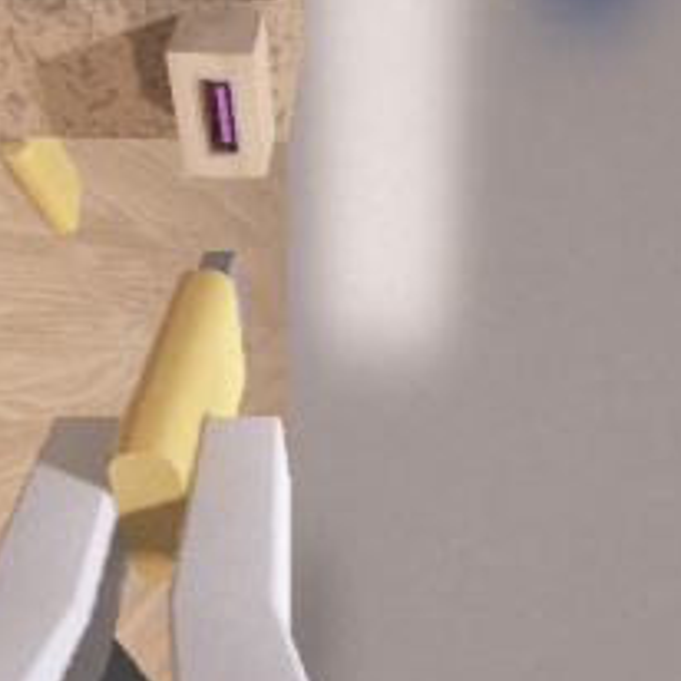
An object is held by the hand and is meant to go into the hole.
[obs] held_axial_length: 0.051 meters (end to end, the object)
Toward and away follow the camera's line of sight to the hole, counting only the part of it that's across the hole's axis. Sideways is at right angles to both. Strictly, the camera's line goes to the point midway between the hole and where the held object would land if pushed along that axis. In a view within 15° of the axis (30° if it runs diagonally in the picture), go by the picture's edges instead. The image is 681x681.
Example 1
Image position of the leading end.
(224, 289)

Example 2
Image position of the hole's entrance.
(218, 118)

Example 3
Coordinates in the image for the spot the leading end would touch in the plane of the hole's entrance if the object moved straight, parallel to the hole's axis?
(254, 155)

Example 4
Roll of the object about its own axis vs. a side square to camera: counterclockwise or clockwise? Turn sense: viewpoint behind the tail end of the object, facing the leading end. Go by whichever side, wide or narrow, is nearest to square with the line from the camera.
Counterclockwise

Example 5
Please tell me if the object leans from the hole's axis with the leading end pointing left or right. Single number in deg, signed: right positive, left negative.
2

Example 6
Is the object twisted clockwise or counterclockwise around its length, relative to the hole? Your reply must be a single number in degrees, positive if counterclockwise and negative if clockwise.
1

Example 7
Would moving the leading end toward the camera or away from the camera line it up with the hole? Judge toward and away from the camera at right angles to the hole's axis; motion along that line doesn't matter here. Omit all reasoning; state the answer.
Toward

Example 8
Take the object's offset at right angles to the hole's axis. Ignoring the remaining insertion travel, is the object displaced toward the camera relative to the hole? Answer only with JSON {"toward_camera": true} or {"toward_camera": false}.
{"toward_camera": false}

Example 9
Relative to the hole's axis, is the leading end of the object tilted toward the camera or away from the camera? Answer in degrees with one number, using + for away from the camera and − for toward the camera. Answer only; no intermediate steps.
8

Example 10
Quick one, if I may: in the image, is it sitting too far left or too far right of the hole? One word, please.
right
